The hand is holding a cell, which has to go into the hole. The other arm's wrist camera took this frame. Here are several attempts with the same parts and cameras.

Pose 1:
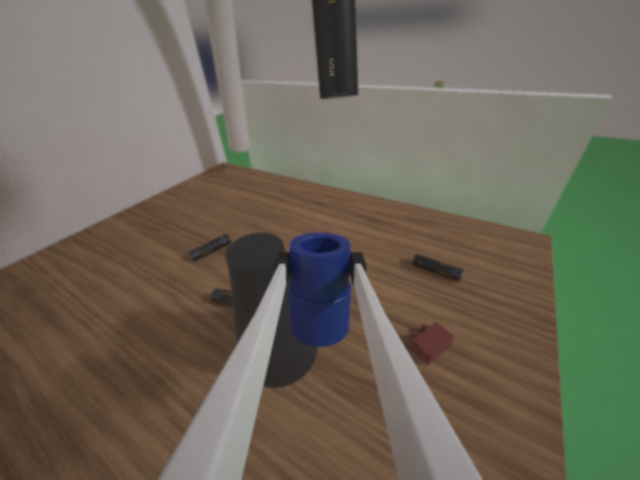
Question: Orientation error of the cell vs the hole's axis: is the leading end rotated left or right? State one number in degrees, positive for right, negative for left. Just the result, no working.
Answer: +5
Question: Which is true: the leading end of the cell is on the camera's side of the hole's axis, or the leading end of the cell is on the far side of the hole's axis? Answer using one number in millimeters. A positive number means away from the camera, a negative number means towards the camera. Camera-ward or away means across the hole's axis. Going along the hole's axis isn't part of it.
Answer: +11.8
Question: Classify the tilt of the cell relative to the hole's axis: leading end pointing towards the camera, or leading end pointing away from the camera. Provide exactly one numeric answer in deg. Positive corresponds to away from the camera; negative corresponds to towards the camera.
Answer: +1
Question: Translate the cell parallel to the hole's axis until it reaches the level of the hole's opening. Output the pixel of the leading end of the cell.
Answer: (335, 235)

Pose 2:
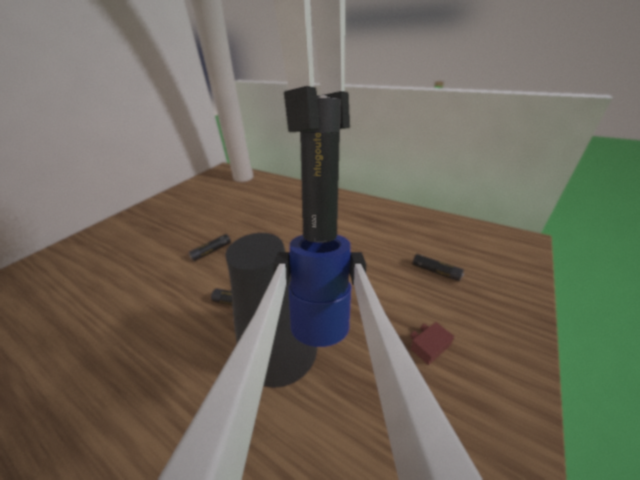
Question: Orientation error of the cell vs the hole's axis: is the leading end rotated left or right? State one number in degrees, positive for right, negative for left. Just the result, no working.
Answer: 0
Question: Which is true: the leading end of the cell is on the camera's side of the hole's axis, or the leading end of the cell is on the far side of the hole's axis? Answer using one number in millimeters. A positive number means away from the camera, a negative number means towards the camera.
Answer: 0.0
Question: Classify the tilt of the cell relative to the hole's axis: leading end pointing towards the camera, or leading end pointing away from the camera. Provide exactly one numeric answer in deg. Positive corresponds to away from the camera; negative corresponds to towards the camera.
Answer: 0
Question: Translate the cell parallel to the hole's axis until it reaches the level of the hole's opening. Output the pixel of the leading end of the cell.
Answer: (319, 243)

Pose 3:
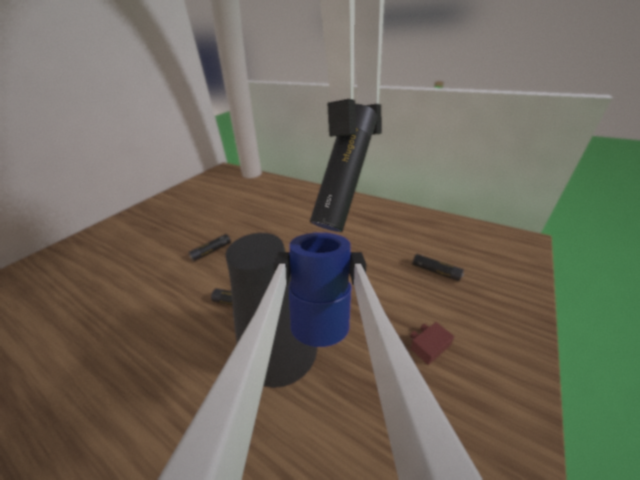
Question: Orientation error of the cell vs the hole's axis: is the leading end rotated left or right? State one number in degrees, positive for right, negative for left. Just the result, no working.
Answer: -17
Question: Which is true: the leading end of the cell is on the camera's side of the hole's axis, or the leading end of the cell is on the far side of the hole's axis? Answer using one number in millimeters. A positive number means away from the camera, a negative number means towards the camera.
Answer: -0.6
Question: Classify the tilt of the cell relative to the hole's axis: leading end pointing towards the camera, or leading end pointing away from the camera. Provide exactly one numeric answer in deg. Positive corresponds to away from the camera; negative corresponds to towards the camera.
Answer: -29
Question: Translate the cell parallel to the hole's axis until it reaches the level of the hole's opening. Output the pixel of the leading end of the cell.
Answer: (325, 244)

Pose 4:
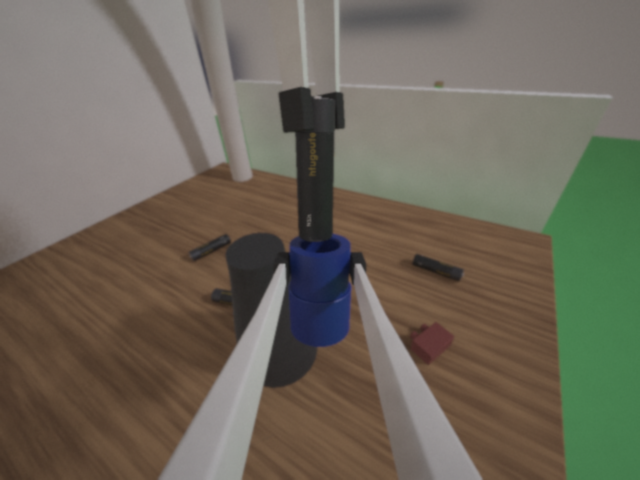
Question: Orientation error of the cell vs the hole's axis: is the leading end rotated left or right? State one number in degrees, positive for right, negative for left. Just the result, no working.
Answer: 0
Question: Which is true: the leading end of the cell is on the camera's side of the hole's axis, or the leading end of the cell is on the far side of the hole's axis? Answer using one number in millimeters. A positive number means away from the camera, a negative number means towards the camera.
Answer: +1.4
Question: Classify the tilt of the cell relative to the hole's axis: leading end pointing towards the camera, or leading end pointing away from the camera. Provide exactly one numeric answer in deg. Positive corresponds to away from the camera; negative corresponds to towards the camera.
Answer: 0
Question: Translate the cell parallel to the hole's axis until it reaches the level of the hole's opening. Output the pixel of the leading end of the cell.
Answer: (315, 242)

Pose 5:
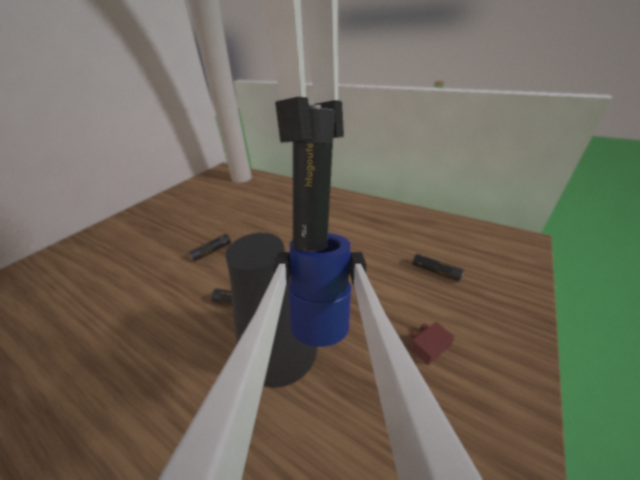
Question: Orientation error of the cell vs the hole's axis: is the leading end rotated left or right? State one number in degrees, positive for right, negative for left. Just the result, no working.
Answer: -2
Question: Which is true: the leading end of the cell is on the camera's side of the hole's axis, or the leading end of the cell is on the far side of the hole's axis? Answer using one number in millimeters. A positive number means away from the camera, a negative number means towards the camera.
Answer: -2.5
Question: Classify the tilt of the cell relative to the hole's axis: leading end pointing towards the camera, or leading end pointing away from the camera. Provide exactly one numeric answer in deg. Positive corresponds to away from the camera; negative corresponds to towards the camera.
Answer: +1
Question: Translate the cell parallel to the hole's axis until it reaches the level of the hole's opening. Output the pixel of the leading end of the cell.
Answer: (310, 245)

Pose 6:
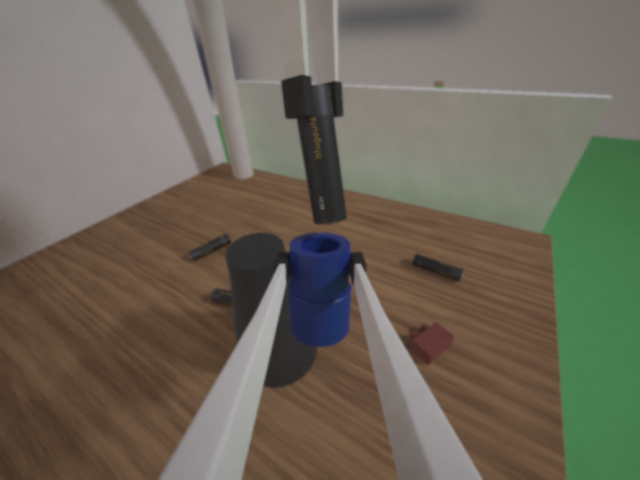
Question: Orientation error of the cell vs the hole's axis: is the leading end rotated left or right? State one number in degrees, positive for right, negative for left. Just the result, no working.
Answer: +9
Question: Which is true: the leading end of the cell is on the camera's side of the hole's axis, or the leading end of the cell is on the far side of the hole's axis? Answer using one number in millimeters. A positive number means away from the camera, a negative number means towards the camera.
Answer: +7.6
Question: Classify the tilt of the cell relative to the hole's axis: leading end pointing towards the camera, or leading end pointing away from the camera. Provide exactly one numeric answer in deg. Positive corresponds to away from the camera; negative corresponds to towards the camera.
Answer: -6
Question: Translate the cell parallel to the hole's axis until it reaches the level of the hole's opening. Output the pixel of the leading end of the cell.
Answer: (330, 238)

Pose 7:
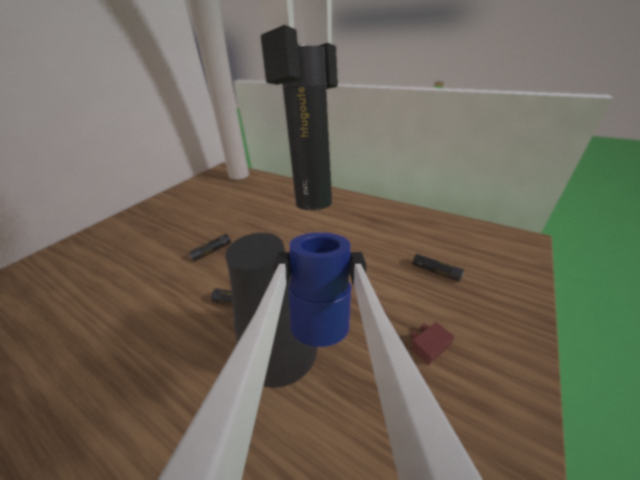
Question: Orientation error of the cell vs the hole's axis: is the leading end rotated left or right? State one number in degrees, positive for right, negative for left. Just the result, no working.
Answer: +4
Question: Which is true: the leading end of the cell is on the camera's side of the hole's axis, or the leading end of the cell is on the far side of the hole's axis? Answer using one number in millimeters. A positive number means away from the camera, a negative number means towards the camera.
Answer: -0.9
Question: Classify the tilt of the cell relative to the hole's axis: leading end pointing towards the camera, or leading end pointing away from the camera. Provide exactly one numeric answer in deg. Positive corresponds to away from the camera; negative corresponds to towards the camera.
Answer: +4
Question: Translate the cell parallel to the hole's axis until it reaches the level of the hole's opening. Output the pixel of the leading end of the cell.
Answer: (314, 244)

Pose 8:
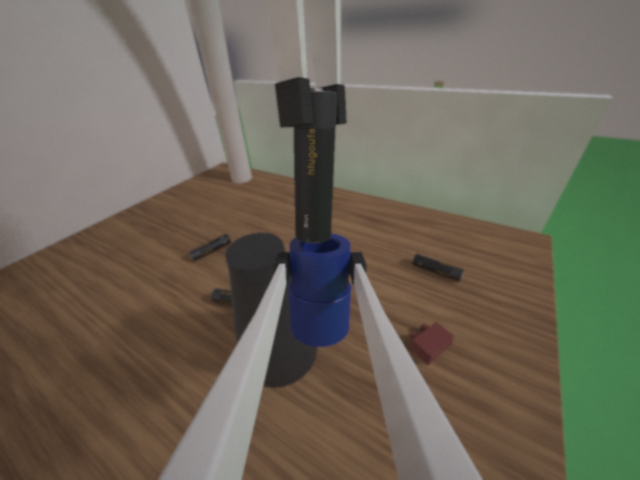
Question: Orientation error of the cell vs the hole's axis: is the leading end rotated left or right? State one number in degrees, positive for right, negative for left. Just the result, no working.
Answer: -1
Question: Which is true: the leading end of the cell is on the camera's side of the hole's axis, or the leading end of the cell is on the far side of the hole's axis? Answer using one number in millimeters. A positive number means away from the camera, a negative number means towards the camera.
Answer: -5.1
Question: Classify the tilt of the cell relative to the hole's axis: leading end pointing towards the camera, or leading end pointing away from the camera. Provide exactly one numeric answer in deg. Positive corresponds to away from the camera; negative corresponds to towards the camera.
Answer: +2
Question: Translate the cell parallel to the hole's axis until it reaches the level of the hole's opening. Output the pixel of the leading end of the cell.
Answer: (313, 247)
